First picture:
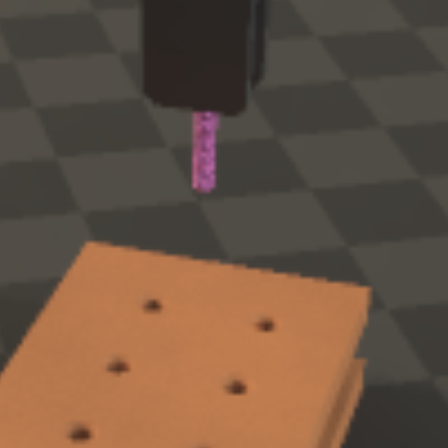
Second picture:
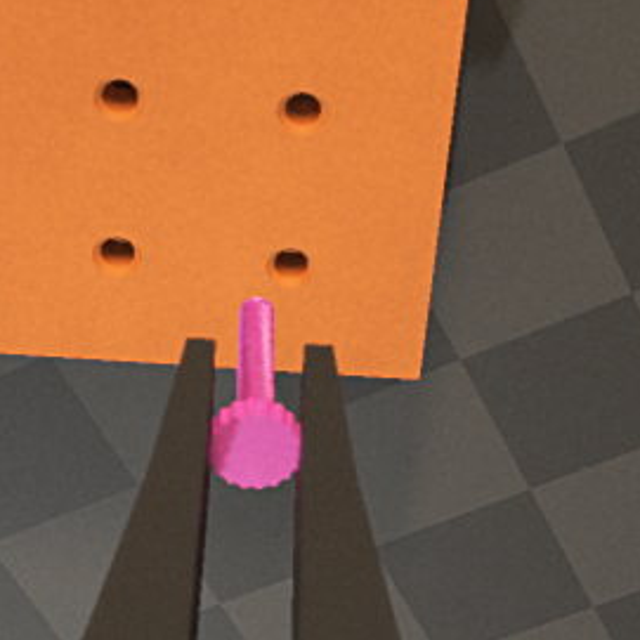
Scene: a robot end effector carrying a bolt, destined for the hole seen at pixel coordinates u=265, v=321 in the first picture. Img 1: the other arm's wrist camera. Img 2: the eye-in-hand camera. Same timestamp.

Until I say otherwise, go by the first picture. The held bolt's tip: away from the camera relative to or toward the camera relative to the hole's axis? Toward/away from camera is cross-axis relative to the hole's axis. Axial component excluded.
Toward

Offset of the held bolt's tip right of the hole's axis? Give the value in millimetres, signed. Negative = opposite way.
-9.5

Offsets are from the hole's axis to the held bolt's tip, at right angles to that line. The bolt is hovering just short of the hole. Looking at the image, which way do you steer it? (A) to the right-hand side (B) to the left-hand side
A

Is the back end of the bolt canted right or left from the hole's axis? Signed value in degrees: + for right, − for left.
0
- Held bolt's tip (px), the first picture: (203,185)
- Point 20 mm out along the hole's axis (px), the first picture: (272,197)
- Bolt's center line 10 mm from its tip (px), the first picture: (205,119)
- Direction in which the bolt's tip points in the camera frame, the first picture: [-0.05, 0.89, 0.45]
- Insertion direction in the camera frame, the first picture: [-0.05, 0.88, 0.47]
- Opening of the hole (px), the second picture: (290,267)
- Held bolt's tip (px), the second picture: (257,310)
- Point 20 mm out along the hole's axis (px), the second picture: (287,387)
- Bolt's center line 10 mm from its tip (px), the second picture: (255,378)
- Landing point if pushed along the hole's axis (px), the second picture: (264,183)
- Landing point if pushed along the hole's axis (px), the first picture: (198,322)

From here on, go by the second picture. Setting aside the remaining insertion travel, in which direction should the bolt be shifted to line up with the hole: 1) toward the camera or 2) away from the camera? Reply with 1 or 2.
2

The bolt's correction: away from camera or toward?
Away from the camera.
